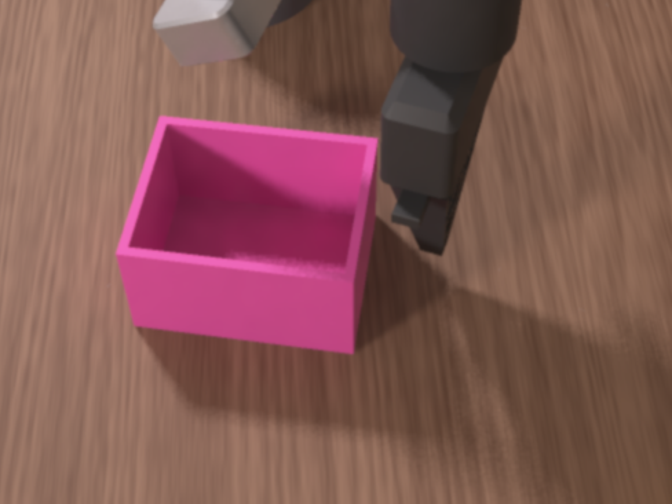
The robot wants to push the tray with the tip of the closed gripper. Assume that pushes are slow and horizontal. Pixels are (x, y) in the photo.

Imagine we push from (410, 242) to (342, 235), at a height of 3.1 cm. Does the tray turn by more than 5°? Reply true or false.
false
